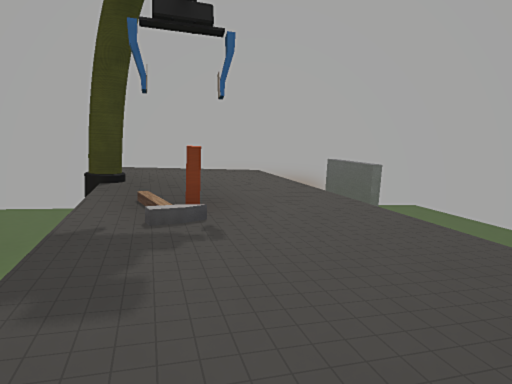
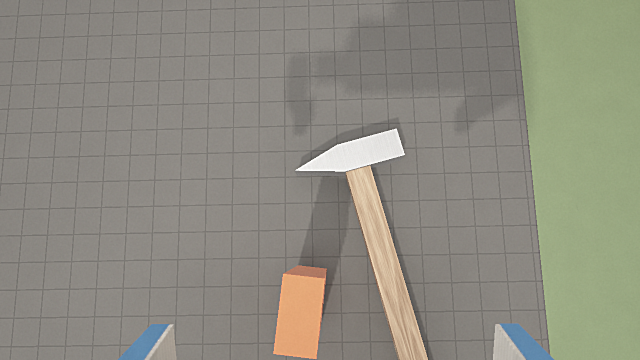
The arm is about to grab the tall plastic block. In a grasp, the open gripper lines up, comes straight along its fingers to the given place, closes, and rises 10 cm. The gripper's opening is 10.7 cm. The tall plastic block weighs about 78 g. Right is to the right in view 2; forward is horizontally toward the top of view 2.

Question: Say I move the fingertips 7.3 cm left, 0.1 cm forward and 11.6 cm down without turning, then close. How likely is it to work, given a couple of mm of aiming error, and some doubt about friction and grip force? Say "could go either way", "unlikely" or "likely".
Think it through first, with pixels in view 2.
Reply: Open fingertips: (127, 296) and (300, 296)
Their height above the table: 5.9 cm
Way in: a finger hits the tall plastic block at (308, 347).
Answer: unlikely

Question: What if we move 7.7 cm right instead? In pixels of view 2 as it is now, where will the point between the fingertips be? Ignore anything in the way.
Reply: (567, 343)

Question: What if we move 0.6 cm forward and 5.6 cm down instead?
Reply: (332, 300)

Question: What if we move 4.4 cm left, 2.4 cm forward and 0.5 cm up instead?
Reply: (200, 270)

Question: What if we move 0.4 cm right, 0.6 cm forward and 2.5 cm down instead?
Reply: (343, 312)

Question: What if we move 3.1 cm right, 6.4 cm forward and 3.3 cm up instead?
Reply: (442, 128)

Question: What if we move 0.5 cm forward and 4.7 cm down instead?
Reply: (332, 307)
